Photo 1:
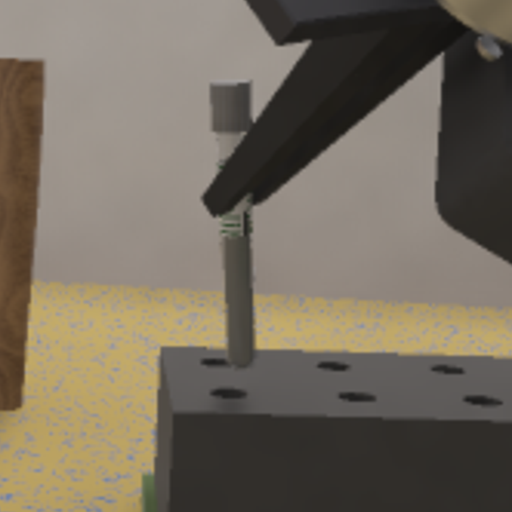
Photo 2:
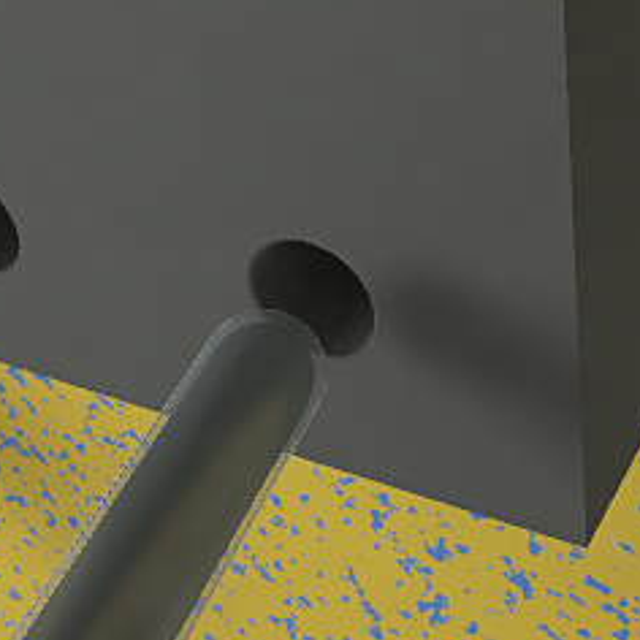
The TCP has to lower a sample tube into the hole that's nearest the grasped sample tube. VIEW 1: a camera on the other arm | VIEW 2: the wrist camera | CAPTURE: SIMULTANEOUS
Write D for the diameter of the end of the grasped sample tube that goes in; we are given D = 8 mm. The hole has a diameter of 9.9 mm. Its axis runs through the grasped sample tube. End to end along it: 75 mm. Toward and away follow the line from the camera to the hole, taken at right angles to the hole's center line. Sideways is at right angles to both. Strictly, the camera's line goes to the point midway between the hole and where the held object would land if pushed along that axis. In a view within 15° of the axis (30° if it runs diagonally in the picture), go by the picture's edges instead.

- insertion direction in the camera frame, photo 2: [0.60, -0.46, 0.66]
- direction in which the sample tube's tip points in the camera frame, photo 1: [0.05, 0.96, 0.29]
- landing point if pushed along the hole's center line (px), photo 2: (339, 276)
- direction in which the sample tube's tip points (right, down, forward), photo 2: [0.49, -0.57, 0.66]
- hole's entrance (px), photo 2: (310, 301)
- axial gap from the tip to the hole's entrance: 7 mm
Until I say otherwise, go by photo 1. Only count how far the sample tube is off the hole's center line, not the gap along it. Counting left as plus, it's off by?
-3 mm
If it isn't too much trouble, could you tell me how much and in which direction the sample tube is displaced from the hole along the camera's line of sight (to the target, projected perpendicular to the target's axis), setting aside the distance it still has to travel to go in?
2 mm toward the camera
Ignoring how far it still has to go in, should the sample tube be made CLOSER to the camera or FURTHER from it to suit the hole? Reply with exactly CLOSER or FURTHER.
FURTHER
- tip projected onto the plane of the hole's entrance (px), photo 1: (240, 396)
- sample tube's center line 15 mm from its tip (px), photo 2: (185, 499)
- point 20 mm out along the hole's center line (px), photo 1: (233, 318)
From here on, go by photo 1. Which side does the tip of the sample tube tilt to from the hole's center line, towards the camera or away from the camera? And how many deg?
6° away
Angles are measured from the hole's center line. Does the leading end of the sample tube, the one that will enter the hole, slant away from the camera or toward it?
away
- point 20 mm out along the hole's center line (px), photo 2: (149, 475)
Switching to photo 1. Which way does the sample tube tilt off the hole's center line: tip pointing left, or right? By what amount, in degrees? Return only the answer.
5° right
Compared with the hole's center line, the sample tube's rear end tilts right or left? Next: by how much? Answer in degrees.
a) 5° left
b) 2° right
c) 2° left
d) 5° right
a
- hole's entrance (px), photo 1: (228, 393)
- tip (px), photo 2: (289, 331)
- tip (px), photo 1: (242, 370)
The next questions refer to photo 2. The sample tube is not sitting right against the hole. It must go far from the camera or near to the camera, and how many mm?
Far from the camera, by 4 mm.
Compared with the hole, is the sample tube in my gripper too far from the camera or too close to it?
It's too close to the camera.
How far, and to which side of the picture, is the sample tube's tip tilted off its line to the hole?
8° to the left
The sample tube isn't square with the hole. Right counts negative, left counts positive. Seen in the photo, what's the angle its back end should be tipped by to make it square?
8°
